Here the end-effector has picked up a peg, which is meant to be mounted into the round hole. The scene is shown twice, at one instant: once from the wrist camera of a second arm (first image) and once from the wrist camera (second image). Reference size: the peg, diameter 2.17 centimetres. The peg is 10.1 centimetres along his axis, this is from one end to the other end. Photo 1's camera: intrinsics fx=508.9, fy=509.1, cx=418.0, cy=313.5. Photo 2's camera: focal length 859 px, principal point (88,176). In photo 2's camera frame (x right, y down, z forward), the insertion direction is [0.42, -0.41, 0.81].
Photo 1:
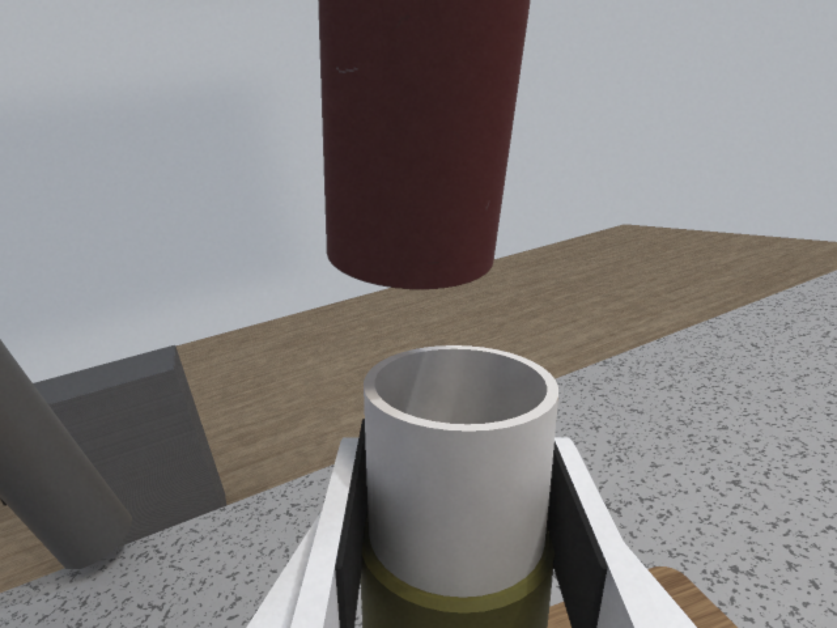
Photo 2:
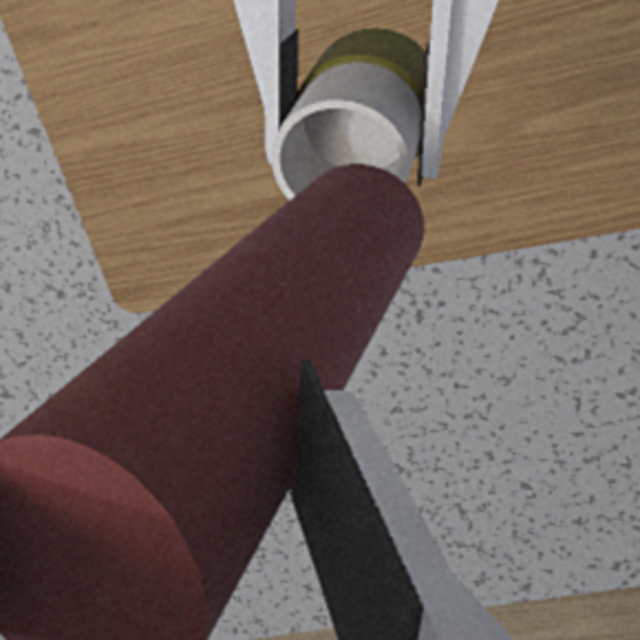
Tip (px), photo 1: (410,252)
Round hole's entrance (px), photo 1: (459,380)
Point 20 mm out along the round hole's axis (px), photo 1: (463,231)
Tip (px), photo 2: (358,223)
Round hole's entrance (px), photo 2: (338,163)
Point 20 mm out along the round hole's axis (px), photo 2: (317,209)
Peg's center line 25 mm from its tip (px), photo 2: (323,266)
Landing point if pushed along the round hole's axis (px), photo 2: (373,184)
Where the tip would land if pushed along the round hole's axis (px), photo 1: (411,369)
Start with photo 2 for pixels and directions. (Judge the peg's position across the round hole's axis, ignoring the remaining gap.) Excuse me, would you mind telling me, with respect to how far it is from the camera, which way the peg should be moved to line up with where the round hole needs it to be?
Nearer the camera
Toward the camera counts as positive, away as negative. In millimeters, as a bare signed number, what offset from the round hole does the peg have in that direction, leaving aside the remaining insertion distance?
-1.5
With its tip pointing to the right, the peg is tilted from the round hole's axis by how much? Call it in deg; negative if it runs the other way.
6.7
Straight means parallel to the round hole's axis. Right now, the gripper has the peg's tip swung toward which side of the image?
Right
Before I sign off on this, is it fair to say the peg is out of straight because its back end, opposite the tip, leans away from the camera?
No
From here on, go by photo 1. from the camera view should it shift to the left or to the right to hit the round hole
to the right
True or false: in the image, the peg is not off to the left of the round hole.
False
